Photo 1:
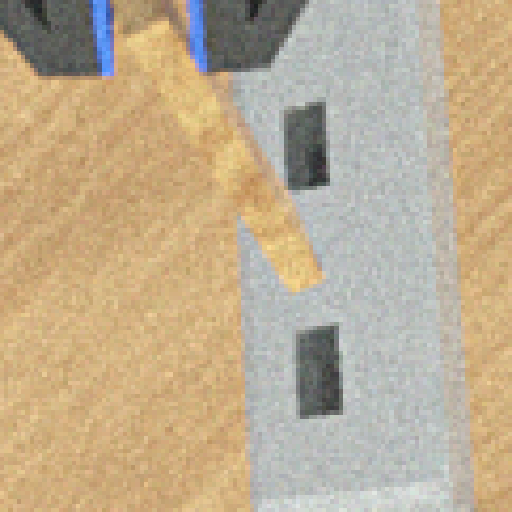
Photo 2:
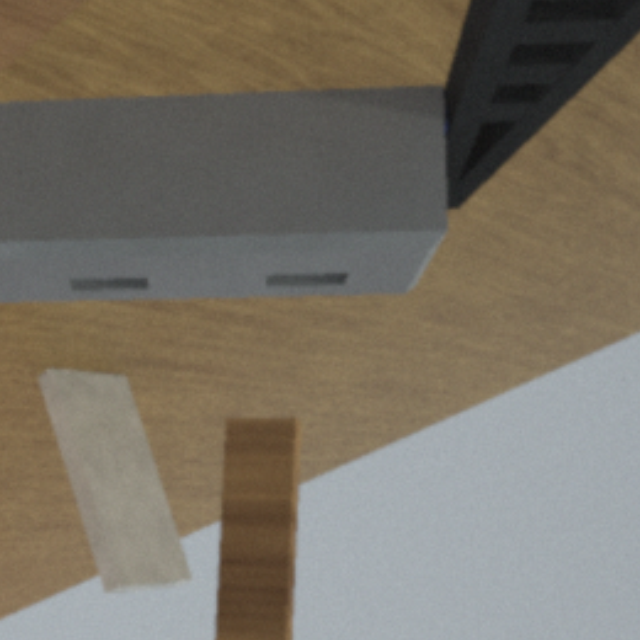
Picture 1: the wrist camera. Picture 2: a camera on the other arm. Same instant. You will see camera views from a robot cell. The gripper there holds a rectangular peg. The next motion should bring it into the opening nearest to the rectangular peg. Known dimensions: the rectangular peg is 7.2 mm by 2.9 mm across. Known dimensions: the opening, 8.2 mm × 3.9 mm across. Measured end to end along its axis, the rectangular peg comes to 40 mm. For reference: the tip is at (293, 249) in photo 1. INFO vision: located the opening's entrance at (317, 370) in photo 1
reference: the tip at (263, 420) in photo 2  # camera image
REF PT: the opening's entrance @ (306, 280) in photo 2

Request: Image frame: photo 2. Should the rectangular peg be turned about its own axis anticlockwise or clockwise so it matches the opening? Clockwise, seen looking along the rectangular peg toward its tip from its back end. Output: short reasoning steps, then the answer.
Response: Across its tip, its midline runs from (229, 421) to (298, 420)
Matched to the opening, that would run from (228, 419) to (299, 422)
So it's rolled about 18° anticlockwise
Final answer: Clockwise

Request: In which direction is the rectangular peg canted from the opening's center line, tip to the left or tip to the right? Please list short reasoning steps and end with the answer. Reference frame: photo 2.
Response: Tip at (263, 420)
20 mm back along its center line: (254, 617)
If it were straight, that would be at (266, 617)
The difference has a component of 11.7 px to the left
At about 10.13 px/mm, that's 11.7 / 10.13 = 1.2 mm
Its back end leans asin(1.2 / 20) = 3° that way, so its tip points to the right
Final answer: Right

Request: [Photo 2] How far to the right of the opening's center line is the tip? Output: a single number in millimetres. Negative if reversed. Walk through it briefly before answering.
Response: Tip at (263, 420), opening at (306, 280)
Gap along the axis ≈ 15.2 mm
Pushed straight in, it lands at (262, 276)
Its miss has a component of 44.1 px to the left
Scale that way ≈ 9.81 px/mm
Offset = 44.1 / 9.81 = 4.5 mm
Final answer: -4.5

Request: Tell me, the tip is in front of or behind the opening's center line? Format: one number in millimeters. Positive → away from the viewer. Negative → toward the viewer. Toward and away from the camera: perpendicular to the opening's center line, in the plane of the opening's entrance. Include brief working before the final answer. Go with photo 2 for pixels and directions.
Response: Photo 2: tip at (263, 420), opening at (306, 280)
Photo 1: tip at (293, 249), opening at (317, 370)
Let g be the gap along the axis, d the offset away from photo 2's camera, and s the offset to the right in photo 2
s ≈ -4.5 mm
In photo 2 it looks 13.8 mm out along the axis: 0.95 g + 0.31 d + 0.01 s = 13.8
In photo 1 it looks 3.8 mm across the axis (right is positive): -0.91 d - 0.41 s = 3.8
Solving: g = 15.3 mm, d = -2.1 mm
Final answer: -2.1
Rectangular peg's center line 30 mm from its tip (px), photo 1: (176, 61)
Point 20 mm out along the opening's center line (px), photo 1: (260, 287)
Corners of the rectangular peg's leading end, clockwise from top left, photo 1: (262, 220), (295, 204), (325, 279), (291, 295)
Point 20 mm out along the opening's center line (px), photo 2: (309, 469)
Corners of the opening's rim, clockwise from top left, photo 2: (267, 275), (348, 273), (343, 285), (265, 287)
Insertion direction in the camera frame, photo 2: [0.01, -0.99, 0.13]
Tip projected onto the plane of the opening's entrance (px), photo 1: (334, 315)

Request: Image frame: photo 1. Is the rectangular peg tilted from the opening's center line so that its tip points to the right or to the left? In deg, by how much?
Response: Right, 2°
